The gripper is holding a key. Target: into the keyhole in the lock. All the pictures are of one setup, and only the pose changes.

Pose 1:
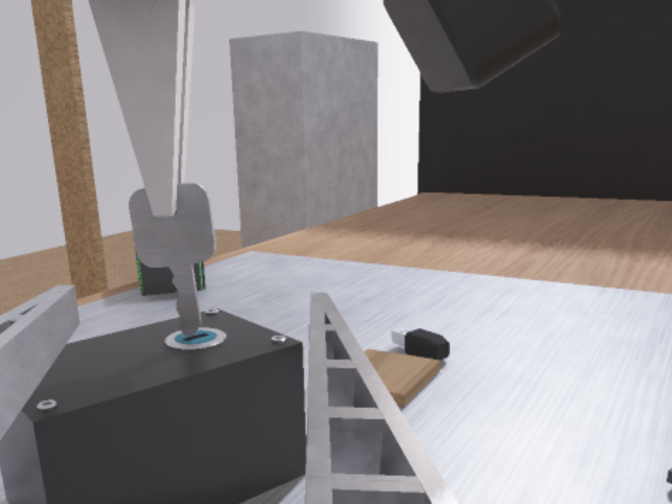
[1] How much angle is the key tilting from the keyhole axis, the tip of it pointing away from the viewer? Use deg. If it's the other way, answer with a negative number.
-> -4.2
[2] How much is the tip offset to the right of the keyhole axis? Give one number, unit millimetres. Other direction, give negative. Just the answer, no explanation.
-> -1.7
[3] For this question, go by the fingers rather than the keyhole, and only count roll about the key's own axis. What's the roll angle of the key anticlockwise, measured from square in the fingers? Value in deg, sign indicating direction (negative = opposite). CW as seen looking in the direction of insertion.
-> 0.2
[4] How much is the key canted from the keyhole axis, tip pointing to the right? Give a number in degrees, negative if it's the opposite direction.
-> 3.8
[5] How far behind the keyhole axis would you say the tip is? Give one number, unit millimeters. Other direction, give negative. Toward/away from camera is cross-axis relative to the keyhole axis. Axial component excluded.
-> -0.8
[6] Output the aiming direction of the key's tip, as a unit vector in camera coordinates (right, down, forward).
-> [0.11, 0.96, 0.25]

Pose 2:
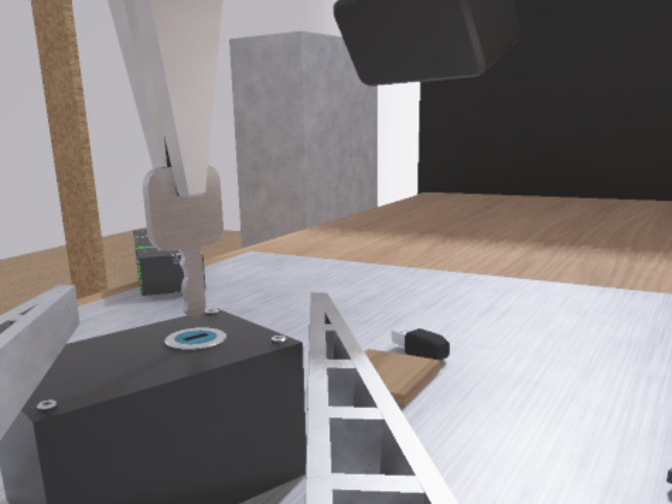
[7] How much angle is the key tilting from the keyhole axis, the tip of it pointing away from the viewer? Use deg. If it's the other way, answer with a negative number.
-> 0.0
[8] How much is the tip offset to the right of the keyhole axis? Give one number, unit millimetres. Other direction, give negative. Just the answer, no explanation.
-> 0.0
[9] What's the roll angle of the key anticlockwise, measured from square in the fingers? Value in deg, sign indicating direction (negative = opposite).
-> 0.0
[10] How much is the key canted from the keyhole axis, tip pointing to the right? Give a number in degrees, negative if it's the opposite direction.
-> 0.0
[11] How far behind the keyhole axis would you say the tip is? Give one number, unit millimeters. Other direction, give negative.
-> 0.0
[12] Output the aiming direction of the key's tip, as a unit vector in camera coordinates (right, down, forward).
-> [0.03, 0.95, 0.31]

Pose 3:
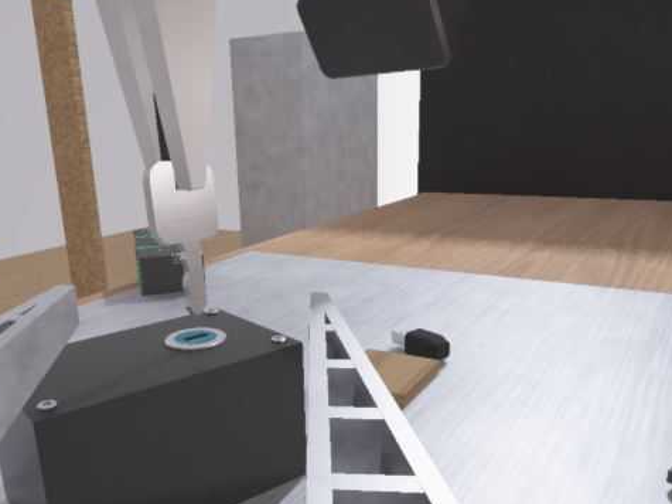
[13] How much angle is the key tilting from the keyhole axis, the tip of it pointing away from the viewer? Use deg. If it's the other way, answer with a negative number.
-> -7.8
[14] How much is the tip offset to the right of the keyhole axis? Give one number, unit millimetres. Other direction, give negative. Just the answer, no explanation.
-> 0.7
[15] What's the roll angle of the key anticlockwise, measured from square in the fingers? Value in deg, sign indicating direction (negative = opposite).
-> -0.2
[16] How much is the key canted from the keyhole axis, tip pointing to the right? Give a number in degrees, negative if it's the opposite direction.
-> 2.2
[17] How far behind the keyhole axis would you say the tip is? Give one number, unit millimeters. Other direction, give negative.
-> -1.4
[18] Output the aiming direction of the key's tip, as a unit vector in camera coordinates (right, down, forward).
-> [0.09, 0.98, 0.18]

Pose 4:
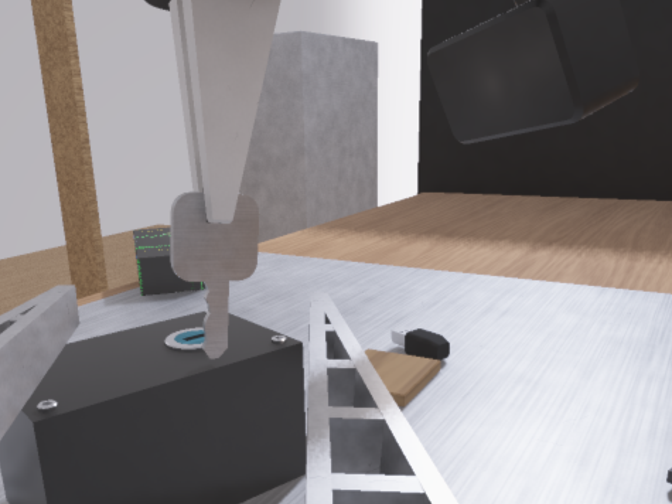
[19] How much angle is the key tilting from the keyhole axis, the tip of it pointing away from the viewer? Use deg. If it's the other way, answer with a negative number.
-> -3.0
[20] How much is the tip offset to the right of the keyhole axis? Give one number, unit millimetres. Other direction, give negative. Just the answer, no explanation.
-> 4.9
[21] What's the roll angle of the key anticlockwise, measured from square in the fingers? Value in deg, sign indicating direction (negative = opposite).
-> 2.1
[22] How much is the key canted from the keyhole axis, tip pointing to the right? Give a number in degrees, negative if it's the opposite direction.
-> -5.3
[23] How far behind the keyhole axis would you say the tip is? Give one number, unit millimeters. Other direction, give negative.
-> -21.7
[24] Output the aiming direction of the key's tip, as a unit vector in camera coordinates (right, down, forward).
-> [-0.05, 0.97, 0.24]

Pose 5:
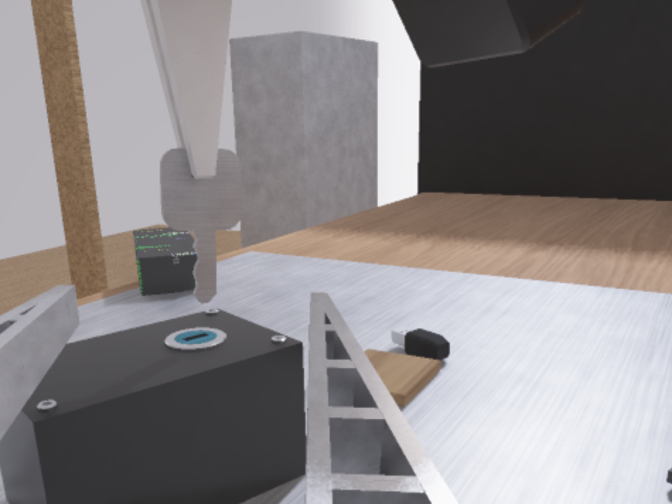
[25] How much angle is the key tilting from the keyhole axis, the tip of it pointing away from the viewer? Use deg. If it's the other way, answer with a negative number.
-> -3.8
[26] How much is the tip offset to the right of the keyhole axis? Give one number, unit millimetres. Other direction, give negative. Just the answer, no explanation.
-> 3.5
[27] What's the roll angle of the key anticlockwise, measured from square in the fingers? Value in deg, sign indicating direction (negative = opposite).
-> -0.1
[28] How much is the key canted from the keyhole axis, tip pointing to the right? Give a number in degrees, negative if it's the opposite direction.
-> -3.4
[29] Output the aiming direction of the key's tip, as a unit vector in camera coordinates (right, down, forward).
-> [-0.01, 0.97, 0.24]

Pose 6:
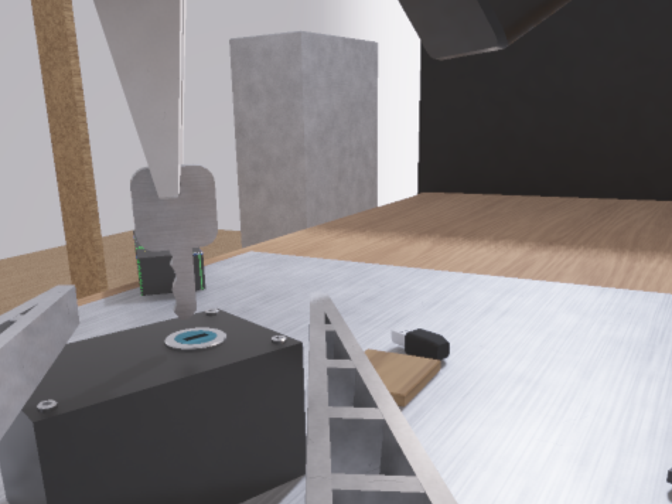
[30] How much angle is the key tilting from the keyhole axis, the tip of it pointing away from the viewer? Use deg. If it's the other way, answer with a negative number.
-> 3.4
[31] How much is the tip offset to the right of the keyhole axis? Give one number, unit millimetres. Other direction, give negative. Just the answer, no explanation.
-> -3.1
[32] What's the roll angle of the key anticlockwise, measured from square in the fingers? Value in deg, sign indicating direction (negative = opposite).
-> 11.1
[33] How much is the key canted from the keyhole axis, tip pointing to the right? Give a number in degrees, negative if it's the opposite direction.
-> -0.2
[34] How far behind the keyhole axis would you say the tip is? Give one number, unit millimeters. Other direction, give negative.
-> -1.7
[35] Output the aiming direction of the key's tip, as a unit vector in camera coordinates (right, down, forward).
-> [0.02, 0.93, 0.36]

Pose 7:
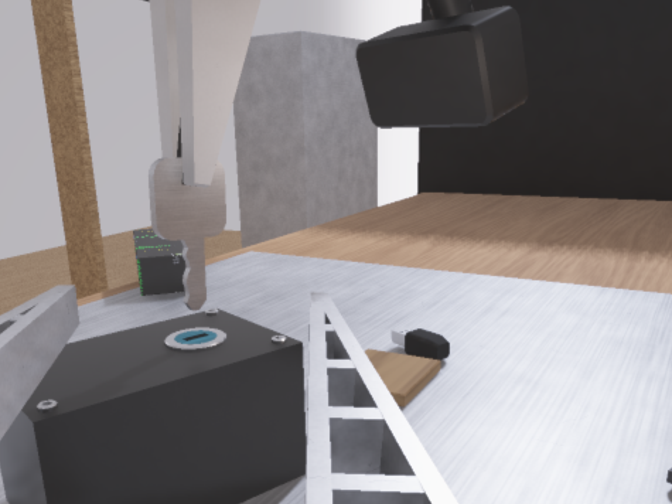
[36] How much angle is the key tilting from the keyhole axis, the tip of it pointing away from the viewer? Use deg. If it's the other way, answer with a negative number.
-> -2.8
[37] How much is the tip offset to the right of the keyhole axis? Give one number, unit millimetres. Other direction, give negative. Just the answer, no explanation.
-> 0.3
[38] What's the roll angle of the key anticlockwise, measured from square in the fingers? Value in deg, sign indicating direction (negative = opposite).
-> 0.0
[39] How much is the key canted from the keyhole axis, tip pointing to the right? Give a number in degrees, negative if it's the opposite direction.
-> -2.0
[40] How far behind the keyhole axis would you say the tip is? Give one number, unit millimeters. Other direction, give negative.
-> 1.4
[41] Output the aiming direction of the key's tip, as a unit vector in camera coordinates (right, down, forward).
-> [0.01, 0.97, 0.26]
